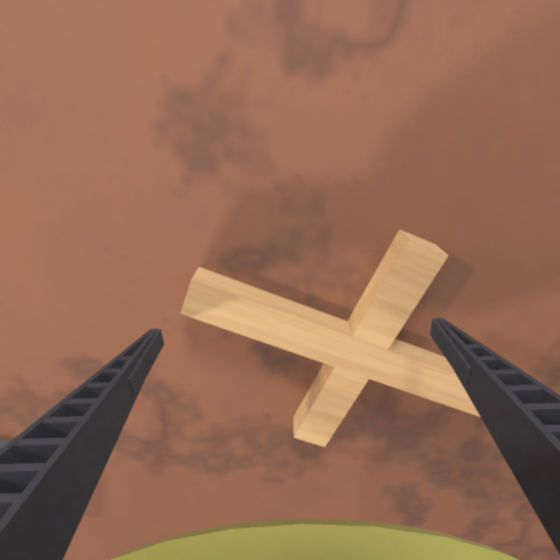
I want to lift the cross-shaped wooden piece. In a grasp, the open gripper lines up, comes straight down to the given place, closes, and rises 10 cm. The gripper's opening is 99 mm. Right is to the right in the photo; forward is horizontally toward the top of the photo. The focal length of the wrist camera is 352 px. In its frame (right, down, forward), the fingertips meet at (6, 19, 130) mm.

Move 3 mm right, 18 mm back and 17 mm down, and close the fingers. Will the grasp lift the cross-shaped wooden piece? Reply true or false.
true

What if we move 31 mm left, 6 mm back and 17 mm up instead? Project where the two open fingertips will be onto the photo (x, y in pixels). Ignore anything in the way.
(58, 377) and (351, 368)

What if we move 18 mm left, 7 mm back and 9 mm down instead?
(128, 339) and (373, 330)
